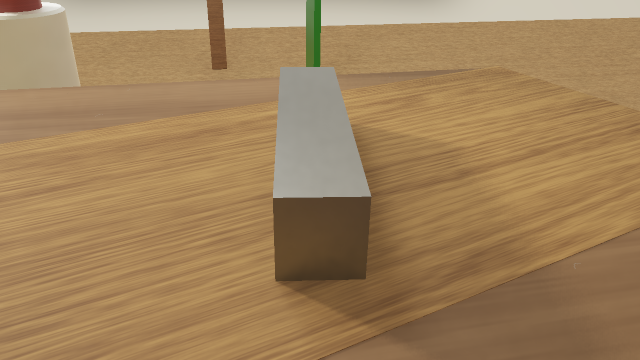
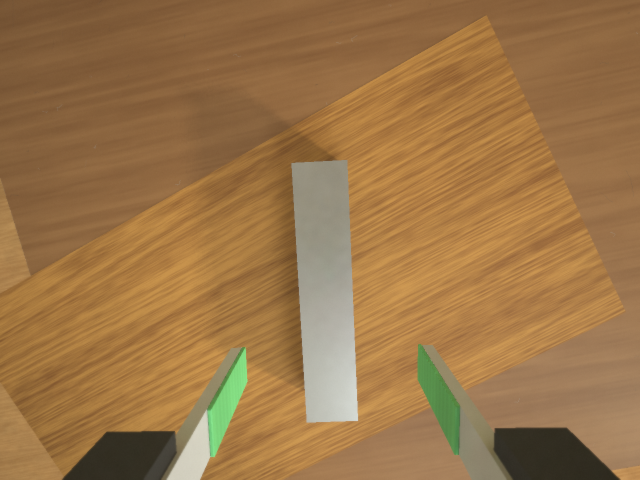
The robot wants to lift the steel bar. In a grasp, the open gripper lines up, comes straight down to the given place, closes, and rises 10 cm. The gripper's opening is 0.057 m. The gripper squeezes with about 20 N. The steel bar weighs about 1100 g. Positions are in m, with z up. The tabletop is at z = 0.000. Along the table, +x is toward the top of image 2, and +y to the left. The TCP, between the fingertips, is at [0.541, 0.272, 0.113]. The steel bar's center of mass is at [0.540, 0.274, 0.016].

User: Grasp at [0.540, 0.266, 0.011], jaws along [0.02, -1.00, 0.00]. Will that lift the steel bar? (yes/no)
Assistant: yes
